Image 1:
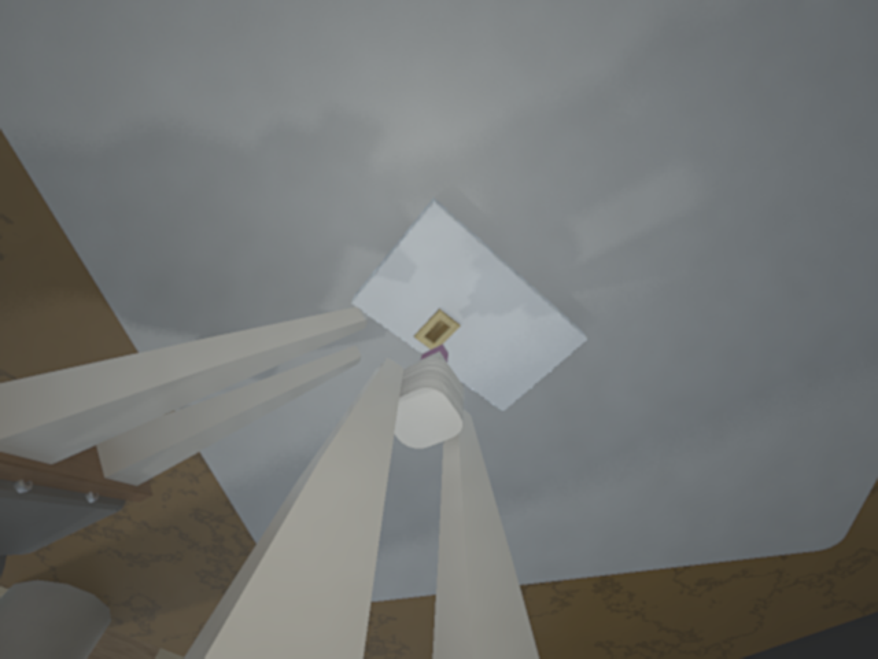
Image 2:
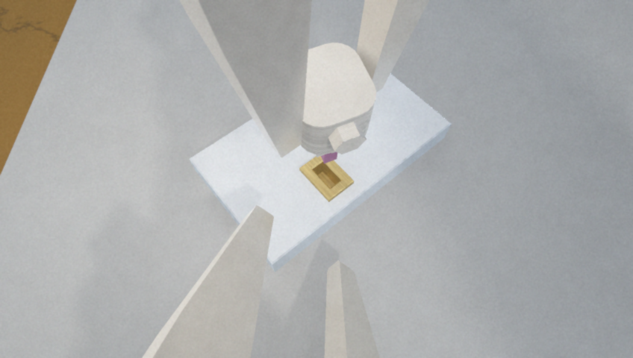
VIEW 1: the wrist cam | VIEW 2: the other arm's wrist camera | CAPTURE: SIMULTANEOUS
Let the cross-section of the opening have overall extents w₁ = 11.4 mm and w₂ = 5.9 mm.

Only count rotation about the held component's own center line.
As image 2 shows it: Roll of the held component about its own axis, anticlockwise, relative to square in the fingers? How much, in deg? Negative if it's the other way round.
-18

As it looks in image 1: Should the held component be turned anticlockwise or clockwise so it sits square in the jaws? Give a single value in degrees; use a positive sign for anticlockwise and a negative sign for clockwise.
18

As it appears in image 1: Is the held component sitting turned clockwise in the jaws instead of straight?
Yes

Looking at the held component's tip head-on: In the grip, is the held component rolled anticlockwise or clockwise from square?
Anticlockwise

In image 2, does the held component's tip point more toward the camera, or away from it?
Away

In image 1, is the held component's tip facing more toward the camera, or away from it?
Away
